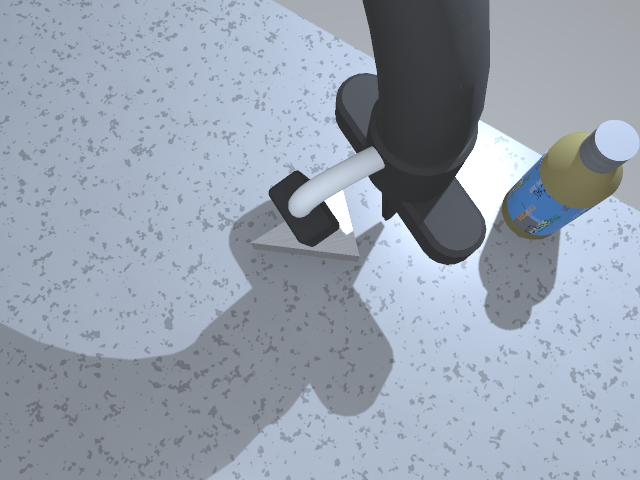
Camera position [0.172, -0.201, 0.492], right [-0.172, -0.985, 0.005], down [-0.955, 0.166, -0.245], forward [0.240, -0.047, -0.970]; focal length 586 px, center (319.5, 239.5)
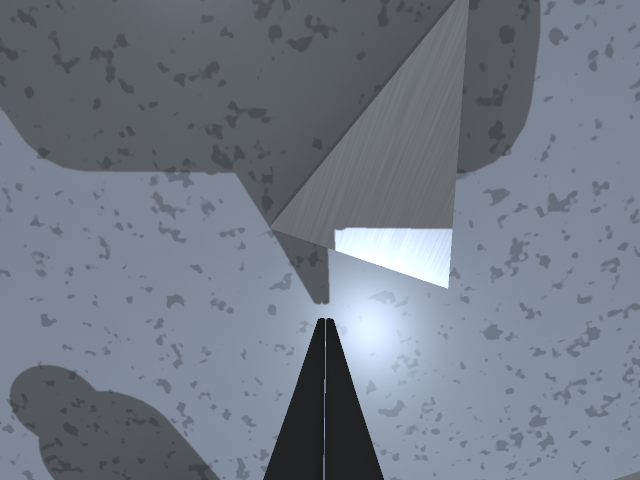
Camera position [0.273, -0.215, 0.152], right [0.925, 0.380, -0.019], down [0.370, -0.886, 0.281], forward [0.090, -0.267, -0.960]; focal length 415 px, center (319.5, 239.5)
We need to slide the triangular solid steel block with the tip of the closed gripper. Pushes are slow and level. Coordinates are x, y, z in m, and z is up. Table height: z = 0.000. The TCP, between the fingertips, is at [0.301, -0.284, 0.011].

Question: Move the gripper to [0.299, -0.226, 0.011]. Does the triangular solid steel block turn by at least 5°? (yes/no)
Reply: no

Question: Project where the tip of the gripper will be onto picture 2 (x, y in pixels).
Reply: [384, 180]

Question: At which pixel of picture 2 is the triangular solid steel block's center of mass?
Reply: [387, 172]

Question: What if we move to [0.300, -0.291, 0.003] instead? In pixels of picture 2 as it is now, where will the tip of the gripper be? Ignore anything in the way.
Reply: [315, 329]

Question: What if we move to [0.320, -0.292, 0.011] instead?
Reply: [362, 360]

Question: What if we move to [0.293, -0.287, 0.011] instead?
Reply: [302, 323]

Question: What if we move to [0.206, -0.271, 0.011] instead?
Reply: [86, 196]
